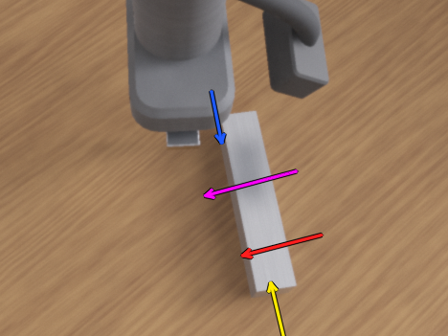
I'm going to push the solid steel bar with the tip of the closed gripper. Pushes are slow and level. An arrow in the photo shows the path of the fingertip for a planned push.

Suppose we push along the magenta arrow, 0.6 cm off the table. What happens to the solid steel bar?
It slides, and turns counterclockwise by about 40° (seen from above).
